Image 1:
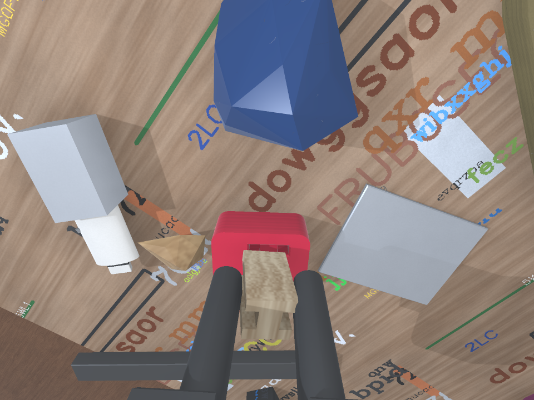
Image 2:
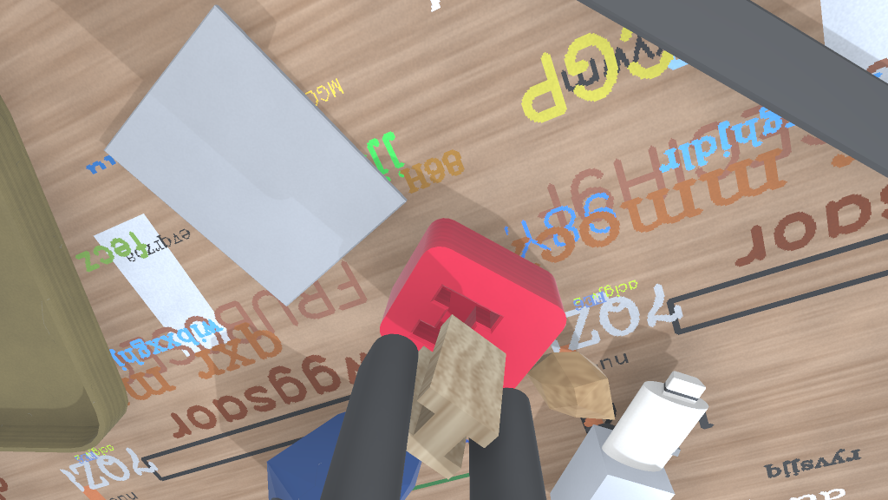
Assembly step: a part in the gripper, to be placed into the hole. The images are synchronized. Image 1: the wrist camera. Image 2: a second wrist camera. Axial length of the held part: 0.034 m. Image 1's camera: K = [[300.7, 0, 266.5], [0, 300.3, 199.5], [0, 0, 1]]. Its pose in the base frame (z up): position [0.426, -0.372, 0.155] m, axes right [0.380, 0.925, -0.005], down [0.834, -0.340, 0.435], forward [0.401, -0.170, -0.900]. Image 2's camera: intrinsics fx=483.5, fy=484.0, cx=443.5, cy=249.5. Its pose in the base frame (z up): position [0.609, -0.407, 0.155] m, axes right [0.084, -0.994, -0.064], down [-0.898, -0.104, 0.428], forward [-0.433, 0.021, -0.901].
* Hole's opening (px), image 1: (268, 262)
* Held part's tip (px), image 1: (261, 268)
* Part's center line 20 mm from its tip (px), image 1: (265, 296)
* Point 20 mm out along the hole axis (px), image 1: (268, 288)
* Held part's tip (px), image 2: (458, 355)
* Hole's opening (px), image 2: (455, 326)
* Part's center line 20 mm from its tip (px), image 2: (448, 397)
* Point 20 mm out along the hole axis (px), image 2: (452, 365)
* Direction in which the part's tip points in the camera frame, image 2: [0.17, -0.39, 0.91]
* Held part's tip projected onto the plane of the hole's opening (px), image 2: (459, 337)
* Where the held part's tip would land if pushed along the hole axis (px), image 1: (262, 257)
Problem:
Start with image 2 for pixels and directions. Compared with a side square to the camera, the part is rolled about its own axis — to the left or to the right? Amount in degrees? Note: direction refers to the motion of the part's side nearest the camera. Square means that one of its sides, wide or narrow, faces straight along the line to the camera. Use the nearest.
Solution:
25.4 deg right
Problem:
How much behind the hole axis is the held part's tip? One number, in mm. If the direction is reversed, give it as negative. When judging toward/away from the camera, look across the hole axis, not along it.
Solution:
4.3
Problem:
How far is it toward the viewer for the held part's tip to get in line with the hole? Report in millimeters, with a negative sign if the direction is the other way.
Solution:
4.3
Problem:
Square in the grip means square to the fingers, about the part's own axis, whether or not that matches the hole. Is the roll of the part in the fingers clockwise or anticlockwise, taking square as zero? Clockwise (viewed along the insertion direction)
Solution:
Clockwise
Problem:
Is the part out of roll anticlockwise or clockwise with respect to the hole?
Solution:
Clockwise
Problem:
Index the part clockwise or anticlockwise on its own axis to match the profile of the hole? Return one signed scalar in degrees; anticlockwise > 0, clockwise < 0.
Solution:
6.7
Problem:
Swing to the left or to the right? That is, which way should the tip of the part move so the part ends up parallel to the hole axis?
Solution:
Left
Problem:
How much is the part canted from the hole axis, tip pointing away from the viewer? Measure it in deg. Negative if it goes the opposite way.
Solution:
2.0
